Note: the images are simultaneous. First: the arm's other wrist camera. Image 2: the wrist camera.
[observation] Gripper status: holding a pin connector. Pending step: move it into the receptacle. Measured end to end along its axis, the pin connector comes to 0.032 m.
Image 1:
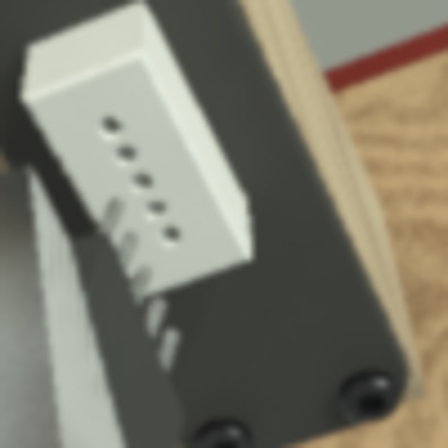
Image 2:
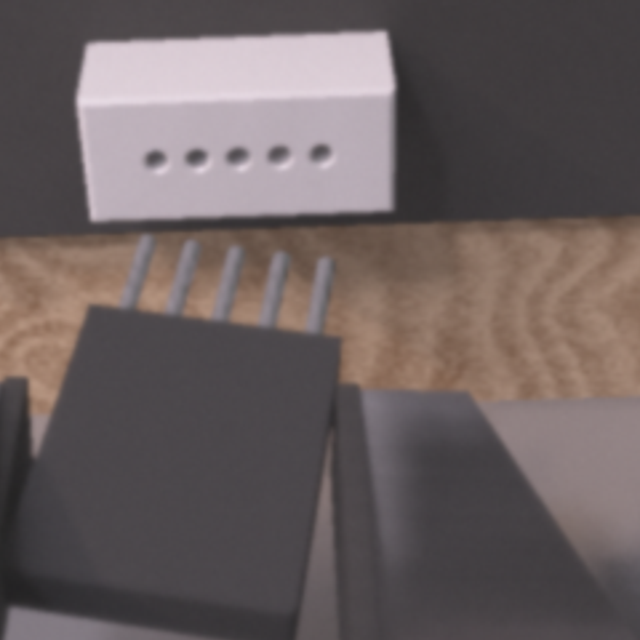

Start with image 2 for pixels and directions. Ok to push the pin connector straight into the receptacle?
No. Tilt the pin connector's back end 9 degrees right and 8 degrees towards the camera, pivoting on its tip. Twist it 4 degrees counterclockwise, as seen from its back end. Then guide it straight in.
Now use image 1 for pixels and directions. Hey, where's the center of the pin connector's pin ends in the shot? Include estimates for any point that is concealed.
(144, 271)
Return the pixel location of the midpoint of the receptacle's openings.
(141, 183)
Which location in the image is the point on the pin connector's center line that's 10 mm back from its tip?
(121, 335)
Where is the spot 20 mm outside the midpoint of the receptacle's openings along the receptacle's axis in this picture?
(141, 317)
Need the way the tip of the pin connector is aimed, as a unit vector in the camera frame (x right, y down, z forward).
[0.19, -0.44, 0.88]
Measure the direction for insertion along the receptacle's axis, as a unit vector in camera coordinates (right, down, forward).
[0.01, -0.54, 0.84]
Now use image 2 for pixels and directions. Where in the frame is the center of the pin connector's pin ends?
(237, 252)
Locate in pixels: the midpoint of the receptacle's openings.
(238, 158)
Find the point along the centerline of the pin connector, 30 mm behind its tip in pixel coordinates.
(154, 579)
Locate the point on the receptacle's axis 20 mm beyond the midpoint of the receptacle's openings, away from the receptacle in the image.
(236, 303)
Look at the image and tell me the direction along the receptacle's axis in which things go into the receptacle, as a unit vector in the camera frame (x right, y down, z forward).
[0.01, -0.54, 0.84]
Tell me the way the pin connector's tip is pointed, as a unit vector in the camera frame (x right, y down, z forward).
[0.17, -0.64, 0.75]
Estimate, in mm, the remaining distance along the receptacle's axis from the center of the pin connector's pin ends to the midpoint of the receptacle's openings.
13.9 mm
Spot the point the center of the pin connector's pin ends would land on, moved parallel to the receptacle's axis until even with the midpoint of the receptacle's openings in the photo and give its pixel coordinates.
(238, 155)
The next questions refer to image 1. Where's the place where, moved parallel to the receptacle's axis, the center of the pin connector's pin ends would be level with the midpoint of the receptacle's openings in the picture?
(144, 182)
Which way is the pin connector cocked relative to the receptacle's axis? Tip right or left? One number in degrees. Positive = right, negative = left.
11
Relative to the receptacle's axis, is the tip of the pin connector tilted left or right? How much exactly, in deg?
Right, 11 degrees
